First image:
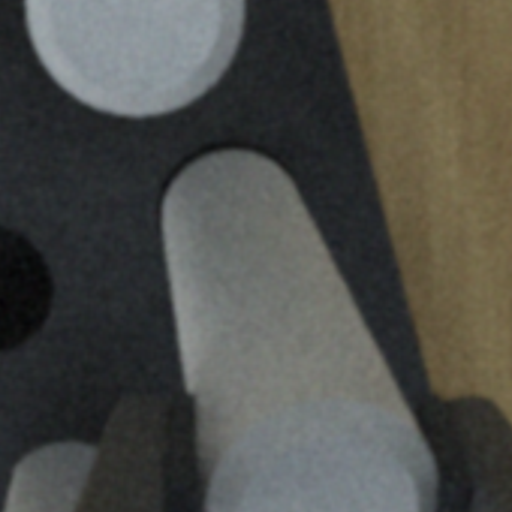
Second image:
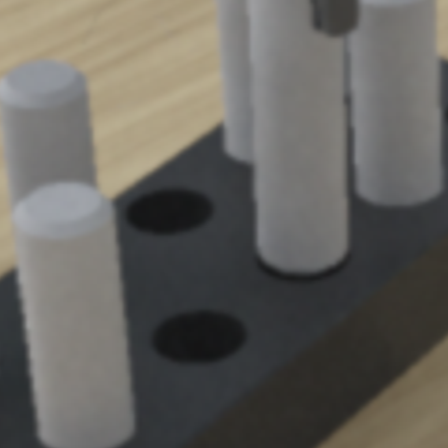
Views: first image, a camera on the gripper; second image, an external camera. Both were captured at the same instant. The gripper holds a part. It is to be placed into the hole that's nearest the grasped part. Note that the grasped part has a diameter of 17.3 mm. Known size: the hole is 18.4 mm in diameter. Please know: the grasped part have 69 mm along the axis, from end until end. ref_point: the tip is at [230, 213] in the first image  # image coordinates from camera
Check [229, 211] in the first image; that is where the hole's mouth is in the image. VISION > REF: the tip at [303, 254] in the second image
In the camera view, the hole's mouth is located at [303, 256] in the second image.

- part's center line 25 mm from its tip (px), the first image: [254, 287]
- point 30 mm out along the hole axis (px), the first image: [244, 303]
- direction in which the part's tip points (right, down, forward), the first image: [-0.09, -0.41, 0.91]
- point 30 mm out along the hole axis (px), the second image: [294, 123]
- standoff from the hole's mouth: 0.5 mm
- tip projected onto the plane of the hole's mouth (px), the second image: [303, 256]
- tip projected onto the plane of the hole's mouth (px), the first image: [229, 211]
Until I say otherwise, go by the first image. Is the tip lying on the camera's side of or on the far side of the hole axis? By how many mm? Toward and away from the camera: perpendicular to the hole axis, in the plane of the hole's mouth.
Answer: 0.0 mm
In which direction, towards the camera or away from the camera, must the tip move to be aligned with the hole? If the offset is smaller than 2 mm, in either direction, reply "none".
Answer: none
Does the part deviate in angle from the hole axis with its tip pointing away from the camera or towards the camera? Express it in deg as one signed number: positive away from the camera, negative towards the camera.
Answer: -1
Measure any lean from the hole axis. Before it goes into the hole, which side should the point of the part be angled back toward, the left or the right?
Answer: It should be angled back toward the right.
